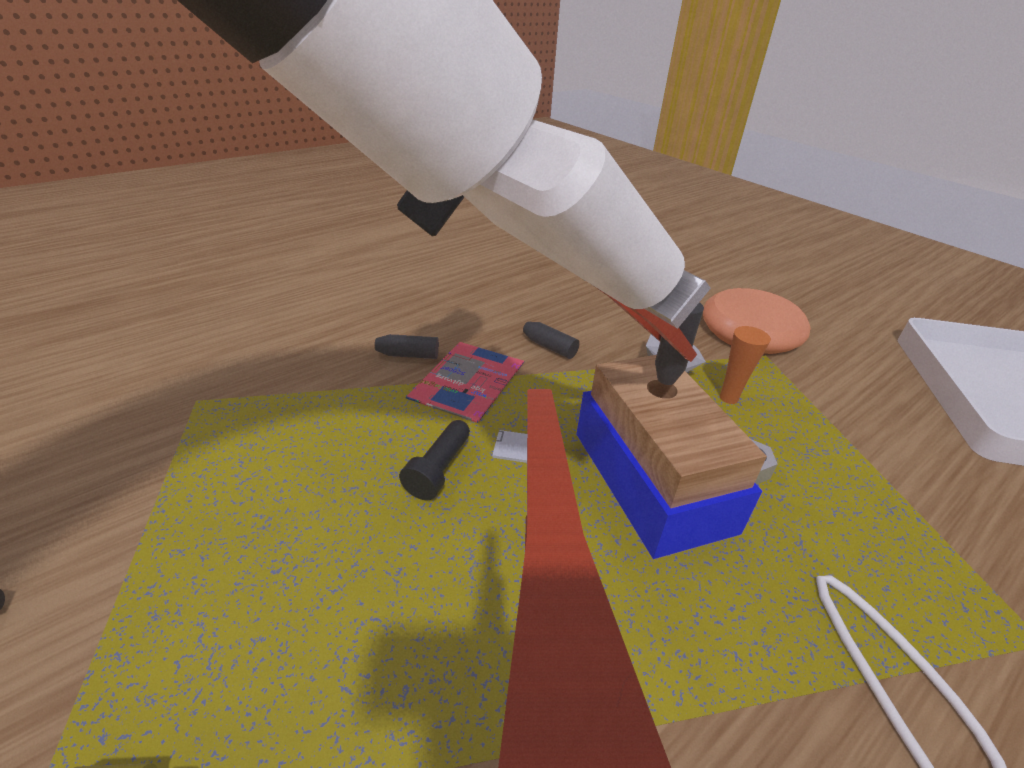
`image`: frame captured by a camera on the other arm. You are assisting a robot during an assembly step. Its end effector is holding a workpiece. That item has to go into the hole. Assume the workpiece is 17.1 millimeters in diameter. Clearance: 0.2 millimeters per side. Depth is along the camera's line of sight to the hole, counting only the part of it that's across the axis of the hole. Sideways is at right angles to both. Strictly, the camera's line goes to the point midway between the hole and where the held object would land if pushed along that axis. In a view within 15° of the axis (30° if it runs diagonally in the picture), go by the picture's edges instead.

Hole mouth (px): (662, 388)
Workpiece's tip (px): (666, 379)
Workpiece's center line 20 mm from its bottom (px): (674, 350)
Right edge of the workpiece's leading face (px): (675, 381)
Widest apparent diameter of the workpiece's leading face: 18 px
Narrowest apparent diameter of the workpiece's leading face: 10 px
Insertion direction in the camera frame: [-0.05, 0.79, 0.61]
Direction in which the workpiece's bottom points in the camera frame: [-0.05, 0.80, 0.60]
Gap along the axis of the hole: 7.4 mm
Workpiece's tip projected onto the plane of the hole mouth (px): (663, 389)
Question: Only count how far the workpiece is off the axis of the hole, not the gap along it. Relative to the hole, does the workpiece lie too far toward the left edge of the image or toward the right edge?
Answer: It lies too far toward the right edge.
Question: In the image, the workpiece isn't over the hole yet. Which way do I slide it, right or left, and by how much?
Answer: Left, 0.9 mm
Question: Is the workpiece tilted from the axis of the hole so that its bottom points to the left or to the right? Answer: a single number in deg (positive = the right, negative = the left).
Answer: 0
